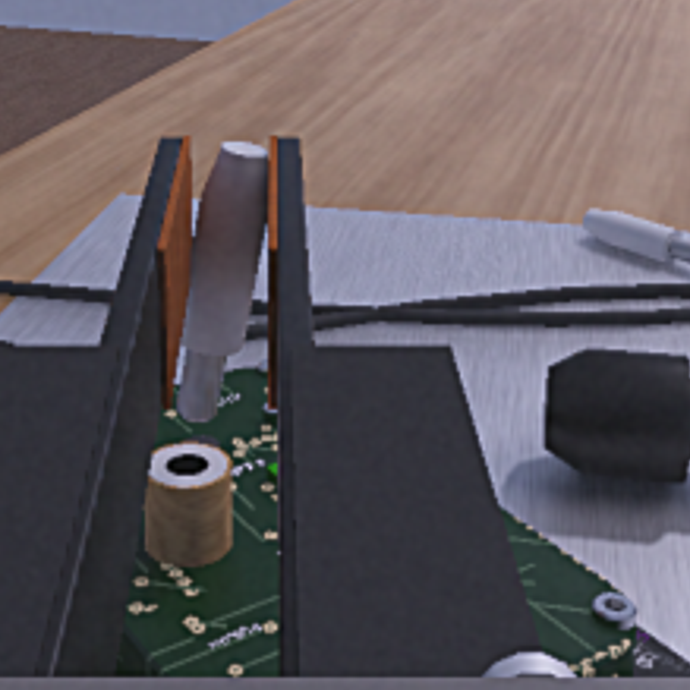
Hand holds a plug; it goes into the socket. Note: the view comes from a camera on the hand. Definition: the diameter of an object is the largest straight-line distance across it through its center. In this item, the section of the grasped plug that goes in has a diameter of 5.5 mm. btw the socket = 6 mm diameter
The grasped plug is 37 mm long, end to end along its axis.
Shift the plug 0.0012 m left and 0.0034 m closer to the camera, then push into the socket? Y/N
No. That move goes the wrong way. Swing the plug's upper end 11° left, pivoting on its bottom. Move the plug 0.0012 m left and 0.0034 m farther from the camera. Then guide it straight in.
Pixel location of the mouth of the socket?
[187, 465]
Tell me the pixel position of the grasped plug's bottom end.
[195, 415]
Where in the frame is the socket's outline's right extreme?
[209, 464]
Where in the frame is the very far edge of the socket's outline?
[187, 454]
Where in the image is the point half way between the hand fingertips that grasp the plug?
[230, 201]
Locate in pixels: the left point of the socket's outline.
[165, 465]
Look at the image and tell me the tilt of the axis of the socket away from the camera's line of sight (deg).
60
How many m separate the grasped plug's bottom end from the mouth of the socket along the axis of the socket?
0.0093 m
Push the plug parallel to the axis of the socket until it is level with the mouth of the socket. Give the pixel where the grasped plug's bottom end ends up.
[196, 477]
